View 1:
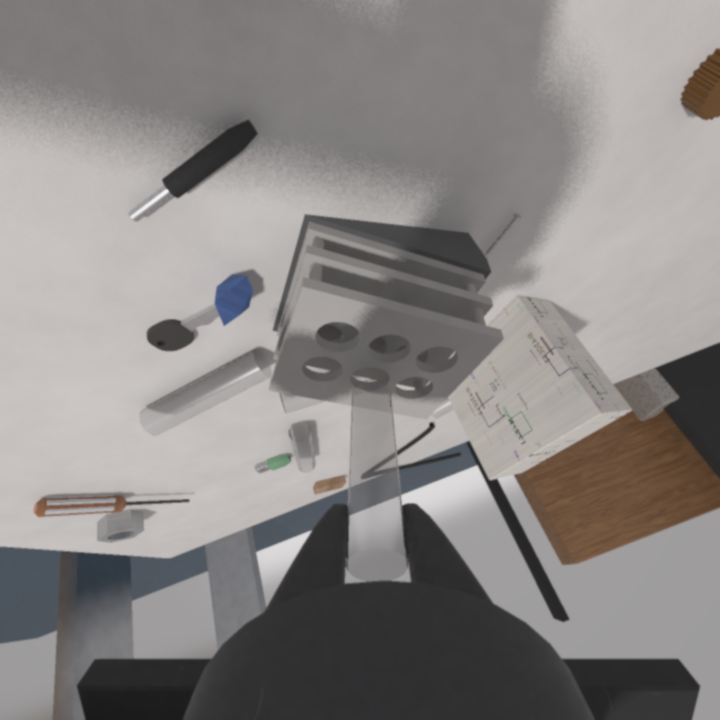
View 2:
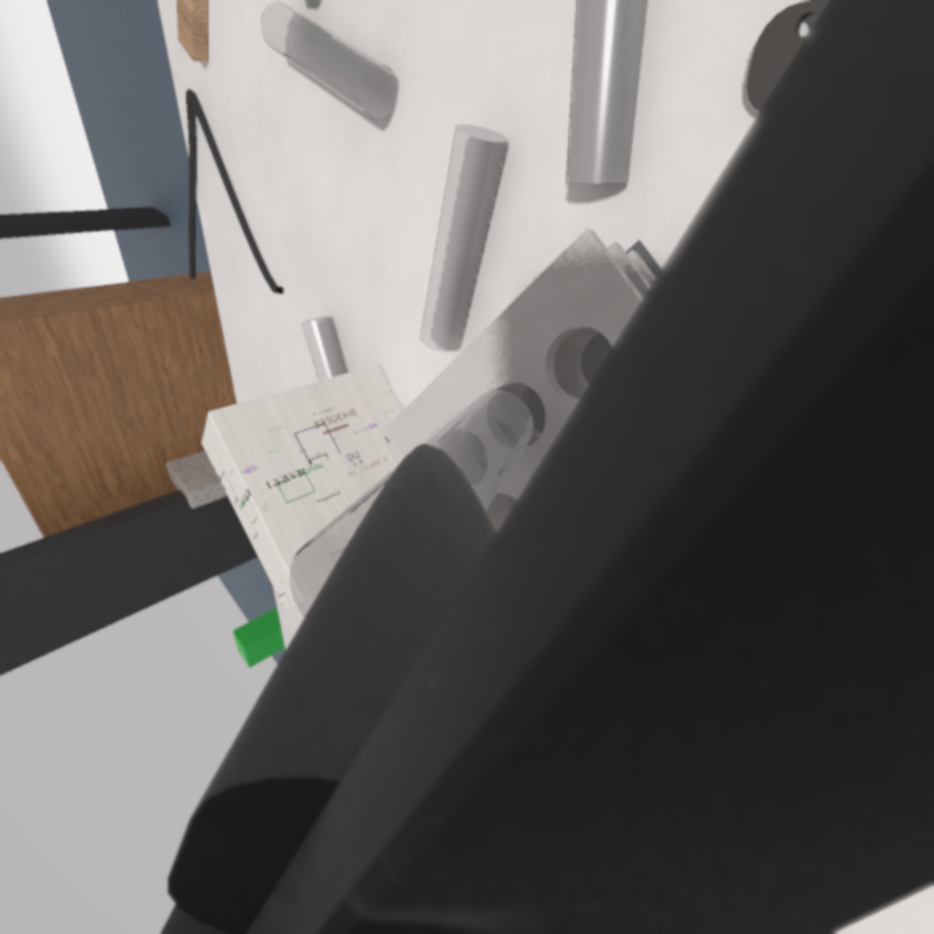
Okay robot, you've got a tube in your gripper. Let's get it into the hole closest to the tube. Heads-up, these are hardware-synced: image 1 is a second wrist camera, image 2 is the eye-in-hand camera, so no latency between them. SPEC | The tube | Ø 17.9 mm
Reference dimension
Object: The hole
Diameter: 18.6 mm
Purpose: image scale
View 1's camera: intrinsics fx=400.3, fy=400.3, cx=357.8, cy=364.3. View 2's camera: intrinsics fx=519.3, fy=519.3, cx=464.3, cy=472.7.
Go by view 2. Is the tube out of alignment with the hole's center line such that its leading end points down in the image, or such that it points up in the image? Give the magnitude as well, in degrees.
up, 12.3°

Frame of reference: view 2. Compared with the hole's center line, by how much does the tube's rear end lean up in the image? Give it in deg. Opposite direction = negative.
-12.3

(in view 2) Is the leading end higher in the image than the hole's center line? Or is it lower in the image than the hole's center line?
lower

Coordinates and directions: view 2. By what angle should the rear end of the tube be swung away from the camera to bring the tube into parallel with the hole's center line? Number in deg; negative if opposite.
13.2

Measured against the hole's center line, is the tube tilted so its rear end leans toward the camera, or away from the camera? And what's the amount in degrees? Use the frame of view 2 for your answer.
toward, 13.2°
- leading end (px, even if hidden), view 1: (371, 394)
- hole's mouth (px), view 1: (369, 379)
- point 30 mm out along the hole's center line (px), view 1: (372, 436)
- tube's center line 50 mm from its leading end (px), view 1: (374, 482)
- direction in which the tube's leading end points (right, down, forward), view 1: [0.01, -0.56, 0.83]
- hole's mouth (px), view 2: (515, 416)
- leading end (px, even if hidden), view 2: (500, 423)
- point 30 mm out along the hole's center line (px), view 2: (453, 430)
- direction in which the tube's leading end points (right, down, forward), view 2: [0.30, -0.36, 0.88]
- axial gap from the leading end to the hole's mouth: 8.9 mm
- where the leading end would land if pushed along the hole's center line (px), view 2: (516, 419)
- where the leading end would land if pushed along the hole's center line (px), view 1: (370, 378)

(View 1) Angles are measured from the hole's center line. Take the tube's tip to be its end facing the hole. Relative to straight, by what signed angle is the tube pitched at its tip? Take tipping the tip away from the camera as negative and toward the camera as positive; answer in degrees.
-17.9°

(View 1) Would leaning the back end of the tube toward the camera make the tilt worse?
Yes
